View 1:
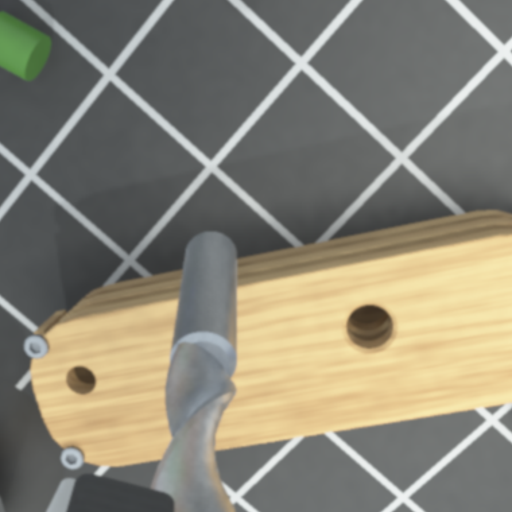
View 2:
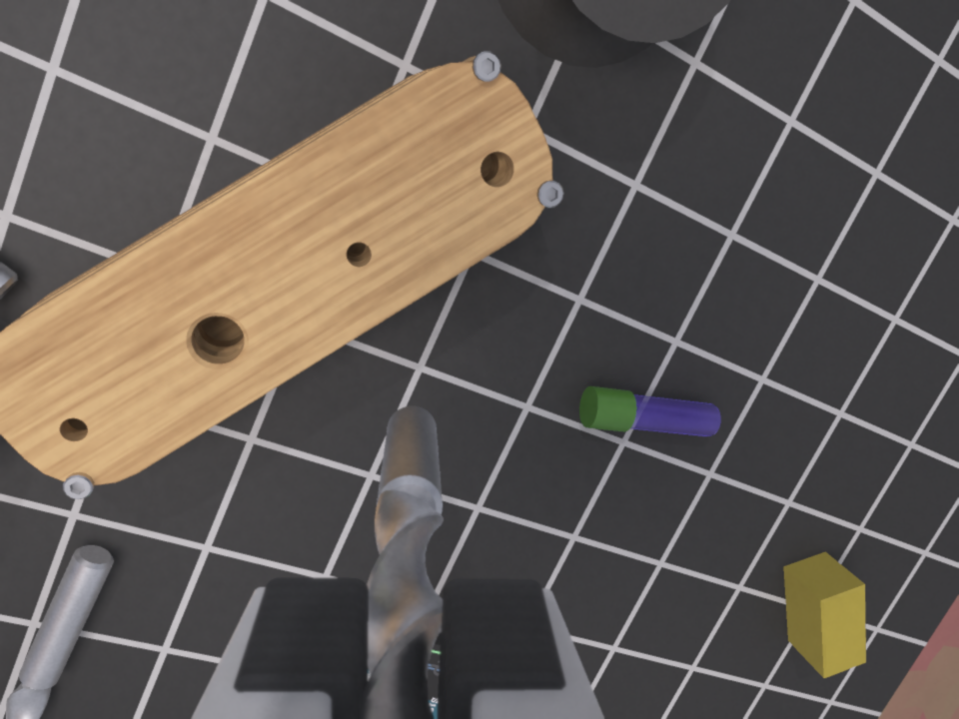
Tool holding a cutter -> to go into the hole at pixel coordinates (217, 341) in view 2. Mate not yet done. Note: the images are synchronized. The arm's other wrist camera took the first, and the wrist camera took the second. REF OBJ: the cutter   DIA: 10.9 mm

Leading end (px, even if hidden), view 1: (211, 253)
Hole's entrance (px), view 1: (369, 328)
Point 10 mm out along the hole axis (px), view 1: (371, 341)
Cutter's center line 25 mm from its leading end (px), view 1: (207, 306)
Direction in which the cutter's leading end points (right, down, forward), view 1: [-0.03, -0.43, 0.90]
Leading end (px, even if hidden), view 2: (411, 428)
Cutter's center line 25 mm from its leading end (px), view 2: (410, 466)
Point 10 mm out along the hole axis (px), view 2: (214, 354)
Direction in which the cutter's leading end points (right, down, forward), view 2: [-0.08, -0.20, 0.98]
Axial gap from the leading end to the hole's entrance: 28.6 mm
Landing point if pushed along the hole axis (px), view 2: (394, 384)
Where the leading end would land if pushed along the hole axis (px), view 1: (229, 225)
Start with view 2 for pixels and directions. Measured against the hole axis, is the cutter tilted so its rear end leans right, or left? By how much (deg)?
9° left
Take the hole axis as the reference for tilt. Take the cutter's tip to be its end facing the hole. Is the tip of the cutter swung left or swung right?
It's swung right.
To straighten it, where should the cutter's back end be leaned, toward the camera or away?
It should be leaned away from the camera.
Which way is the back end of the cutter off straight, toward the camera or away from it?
Toward the camera, by 7°.
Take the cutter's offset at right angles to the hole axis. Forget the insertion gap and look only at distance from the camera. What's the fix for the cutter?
Move it toward the camera.
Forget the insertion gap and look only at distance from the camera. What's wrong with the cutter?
Too far from the camera.
